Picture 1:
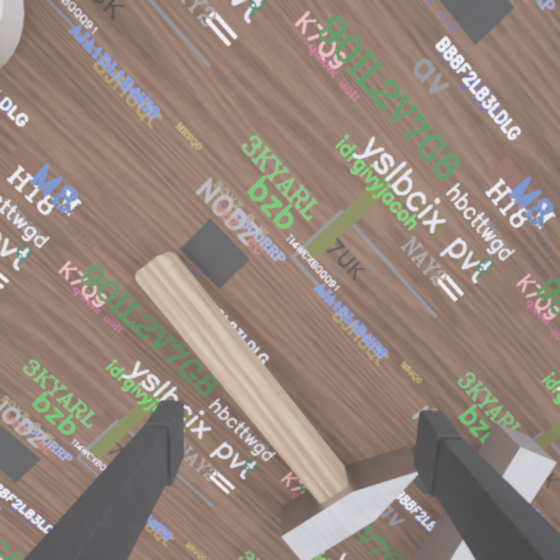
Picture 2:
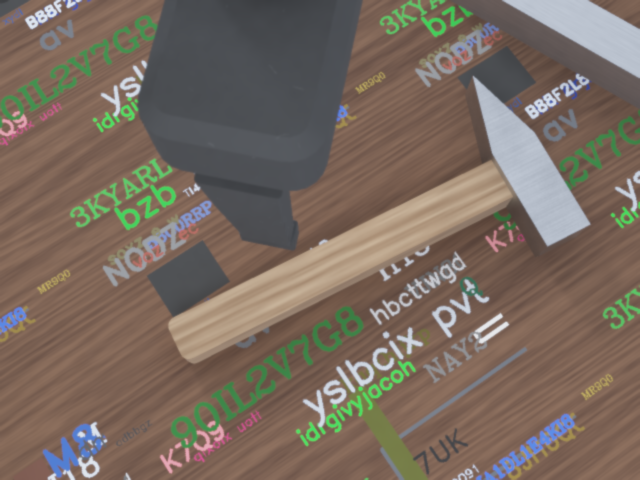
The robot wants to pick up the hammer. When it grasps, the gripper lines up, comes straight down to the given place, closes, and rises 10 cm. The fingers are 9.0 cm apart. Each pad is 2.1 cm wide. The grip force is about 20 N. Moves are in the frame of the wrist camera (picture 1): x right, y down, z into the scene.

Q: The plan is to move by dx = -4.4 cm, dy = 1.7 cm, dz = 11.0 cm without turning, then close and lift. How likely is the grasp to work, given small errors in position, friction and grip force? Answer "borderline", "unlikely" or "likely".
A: borderline

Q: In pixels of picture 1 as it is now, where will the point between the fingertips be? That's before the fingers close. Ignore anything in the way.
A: [226, 392]

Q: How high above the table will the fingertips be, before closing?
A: 1.5 cm

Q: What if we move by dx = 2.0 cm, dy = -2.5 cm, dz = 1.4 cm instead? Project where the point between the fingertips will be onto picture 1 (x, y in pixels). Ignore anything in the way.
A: [345, 362]

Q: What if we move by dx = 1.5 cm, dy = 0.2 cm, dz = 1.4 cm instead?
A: [334, 424]

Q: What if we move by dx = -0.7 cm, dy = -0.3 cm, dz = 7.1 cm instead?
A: [280, 378]

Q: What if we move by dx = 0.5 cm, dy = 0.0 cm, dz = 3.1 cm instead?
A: [307, 406]
